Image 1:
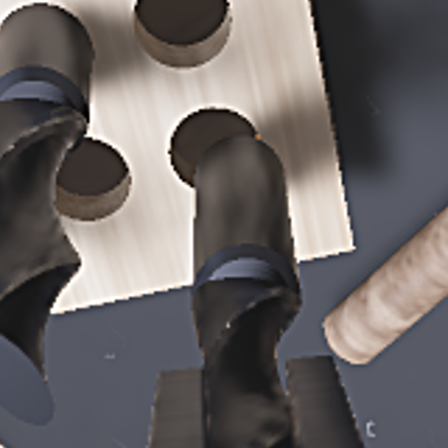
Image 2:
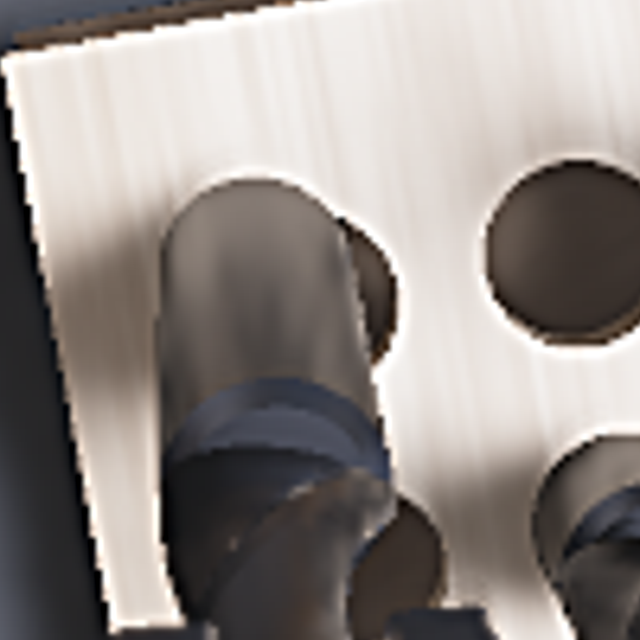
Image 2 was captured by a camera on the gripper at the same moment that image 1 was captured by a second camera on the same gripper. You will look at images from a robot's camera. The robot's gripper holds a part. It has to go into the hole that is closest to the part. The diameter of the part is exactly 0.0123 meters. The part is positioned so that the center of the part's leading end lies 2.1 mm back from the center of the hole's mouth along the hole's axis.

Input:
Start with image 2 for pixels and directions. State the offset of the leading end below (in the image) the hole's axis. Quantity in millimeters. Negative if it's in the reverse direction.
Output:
-3.1
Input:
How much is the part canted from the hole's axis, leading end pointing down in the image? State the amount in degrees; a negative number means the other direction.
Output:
-10
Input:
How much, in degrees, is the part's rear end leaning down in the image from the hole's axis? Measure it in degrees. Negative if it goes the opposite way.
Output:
10
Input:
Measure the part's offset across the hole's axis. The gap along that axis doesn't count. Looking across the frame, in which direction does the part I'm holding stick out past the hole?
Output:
To the left.
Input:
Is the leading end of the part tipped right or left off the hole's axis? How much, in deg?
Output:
1 degree left
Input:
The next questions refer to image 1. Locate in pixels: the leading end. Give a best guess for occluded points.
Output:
[239, 178]
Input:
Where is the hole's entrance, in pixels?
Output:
[214, 151]
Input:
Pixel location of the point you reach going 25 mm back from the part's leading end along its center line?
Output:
[243, 243]
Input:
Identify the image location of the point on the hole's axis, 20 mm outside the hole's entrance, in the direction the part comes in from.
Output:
[221, 226]
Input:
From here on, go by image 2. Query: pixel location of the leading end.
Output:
[254, 263]
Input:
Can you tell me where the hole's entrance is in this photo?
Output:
[303, 306]
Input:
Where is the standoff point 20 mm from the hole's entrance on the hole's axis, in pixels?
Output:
[308, 348]
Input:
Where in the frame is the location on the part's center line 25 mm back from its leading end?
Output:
[266, 387]
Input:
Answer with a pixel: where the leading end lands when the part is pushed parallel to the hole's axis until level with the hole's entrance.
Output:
[254, 260]
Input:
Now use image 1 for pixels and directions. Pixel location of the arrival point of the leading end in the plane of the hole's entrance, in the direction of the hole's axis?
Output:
[239, 170]
